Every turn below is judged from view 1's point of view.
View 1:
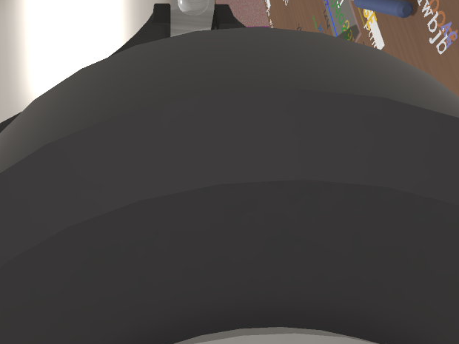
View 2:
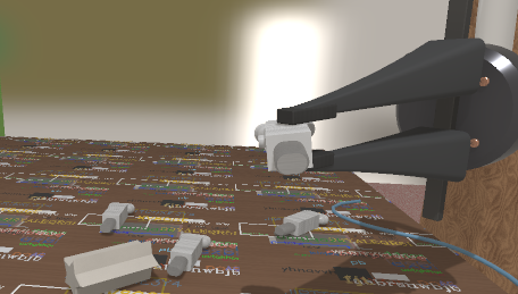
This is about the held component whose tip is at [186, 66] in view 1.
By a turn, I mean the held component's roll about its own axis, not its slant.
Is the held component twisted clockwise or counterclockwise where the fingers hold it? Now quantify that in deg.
Clockwise, 5 degrees
